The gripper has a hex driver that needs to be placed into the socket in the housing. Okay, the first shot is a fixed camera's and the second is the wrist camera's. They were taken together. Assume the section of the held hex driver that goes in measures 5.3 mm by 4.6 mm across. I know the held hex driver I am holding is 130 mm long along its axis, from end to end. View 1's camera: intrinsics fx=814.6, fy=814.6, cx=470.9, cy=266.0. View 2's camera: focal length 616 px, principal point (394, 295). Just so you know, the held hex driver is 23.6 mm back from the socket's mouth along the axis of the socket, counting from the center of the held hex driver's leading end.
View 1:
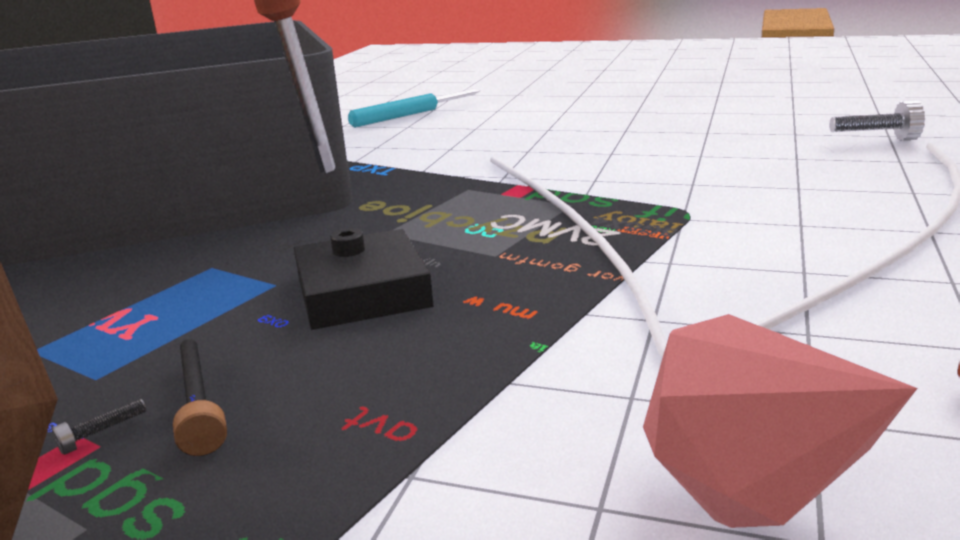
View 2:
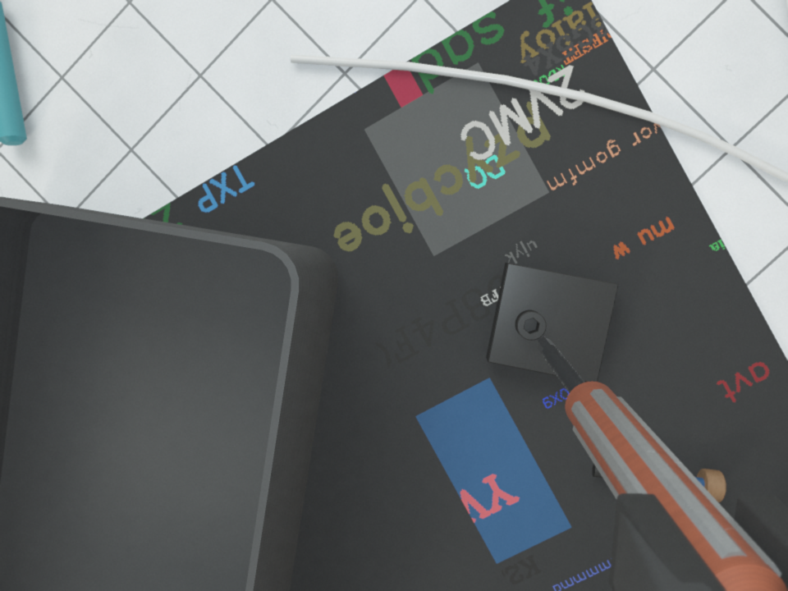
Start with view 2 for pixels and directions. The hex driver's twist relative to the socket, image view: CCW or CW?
CCW
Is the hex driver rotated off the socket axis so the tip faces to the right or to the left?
left
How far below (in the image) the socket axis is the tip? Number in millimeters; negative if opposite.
3.5
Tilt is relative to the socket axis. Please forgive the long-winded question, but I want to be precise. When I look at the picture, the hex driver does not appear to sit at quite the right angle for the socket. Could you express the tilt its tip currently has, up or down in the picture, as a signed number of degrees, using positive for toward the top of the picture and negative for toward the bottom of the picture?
+9°
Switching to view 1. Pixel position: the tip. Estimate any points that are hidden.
(328, 170)
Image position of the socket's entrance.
(346, 233)
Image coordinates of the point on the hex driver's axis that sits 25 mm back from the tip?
(306, 98)
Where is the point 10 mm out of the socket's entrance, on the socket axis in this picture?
(342, 206)
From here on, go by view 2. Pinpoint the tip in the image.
(543, 343)
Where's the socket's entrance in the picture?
(531, 326)
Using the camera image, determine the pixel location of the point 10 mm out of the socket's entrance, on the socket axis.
(535, 328)
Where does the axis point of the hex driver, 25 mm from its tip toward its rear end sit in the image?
(561, 367)
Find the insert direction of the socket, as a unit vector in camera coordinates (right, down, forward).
[0.09, -0.06, 0.99]
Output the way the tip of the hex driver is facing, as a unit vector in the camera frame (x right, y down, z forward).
[0.01, -0.22, 0.98]
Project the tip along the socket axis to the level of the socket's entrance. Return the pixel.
(534, 335)
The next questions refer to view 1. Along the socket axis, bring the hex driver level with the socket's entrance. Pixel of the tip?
(337, 236)
